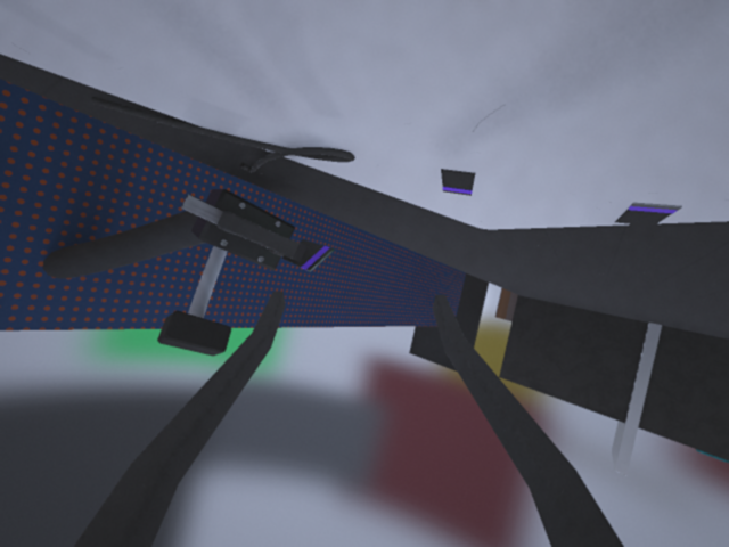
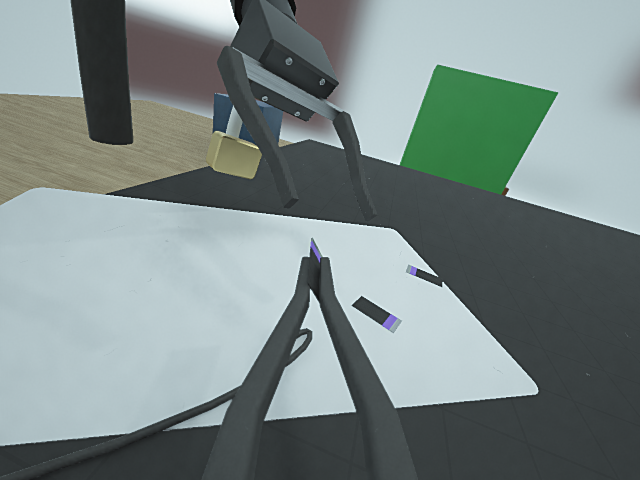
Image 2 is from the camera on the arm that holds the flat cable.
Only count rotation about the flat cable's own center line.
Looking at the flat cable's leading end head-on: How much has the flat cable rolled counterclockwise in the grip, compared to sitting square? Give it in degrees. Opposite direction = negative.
-25
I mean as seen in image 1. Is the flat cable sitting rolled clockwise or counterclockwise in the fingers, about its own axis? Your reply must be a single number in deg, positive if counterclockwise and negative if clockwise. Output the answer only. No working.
-25
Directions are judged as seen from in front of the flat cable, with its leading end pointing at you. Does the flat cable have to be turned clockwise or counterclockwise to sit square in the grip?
Counterclockwise
